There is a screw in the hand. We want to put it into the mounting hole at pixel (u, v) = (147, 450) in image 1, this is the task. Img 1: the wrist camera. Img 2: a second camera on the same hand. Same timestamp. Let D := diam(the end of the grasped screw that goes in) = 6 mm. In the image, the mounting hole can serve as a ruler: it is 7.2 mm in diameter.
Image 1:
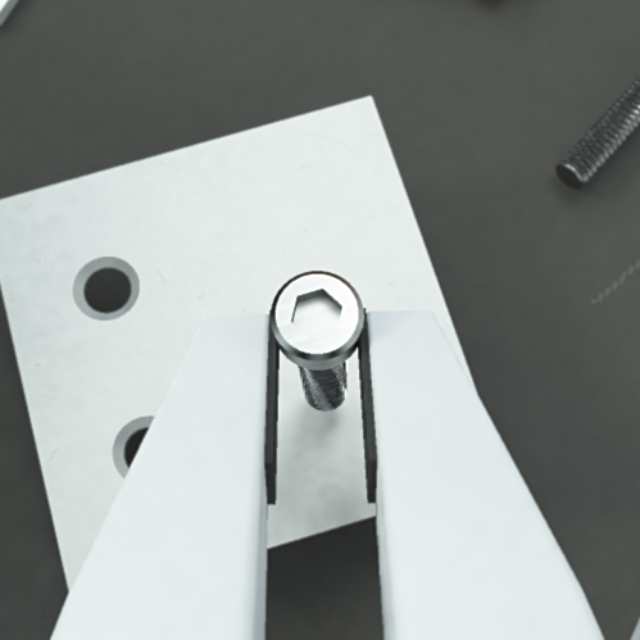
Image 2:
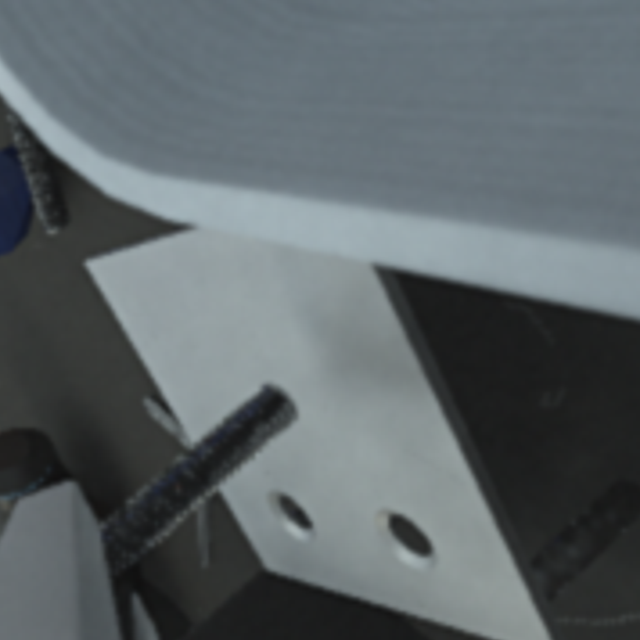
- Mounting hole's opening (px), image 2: (404, 539)
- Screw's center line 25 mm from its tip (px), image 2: (125, 536)
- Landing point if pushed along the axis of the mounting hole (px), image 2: (318, 371)
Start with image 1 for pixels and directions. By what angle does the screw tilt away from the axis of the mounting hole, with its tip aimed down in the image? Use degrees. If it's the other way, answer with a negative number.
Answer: -1
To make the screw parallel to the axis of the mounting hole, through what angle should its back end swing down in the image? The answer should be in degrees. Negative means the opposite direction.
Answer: -1
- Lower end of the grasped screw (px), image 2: (280, 401)
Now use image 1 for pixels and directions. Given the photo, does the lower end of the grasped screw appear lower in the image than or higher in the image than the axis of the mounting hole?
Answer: Higher
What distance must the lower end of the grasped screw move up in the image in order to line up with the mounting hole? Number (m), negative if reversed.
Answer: -0.007
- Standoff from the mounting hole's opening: 0.006 m
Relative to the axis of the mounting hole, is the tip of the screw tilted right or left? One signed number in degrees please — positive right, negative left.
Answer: 1
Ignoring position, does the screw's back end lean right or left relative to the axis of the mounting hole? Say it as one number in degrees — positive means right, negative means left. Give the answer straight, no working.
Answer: -1
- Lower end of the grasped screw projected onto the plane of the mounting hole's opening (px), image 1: (325, 400)
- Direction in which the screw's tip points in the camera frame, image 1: [0.05, 0.27, 0.96]
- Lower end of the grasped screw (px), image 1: (325, 390)
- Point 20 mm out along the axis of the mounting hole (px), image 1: (120, 425)
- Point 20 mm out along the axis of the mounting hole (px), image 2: (294, 637)
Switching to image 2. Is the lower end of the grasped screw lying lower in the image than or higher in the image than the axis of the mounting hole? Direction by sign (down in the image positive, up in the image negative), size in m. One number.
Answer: -0.023
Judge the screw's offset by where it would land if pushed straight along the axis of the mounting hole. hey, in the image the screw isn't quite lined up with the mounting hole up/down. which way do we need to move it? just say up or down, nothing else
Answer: down
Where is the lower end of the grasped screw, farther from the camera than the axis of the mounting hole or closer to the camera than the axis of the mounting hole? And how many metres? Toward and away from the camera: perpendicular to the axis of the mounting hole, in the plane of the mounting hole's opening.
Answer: Closer, 0.012 m
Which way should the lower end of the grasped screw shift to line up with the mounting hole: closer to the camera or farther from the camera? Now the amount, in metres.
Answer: Farther, 0.012 m
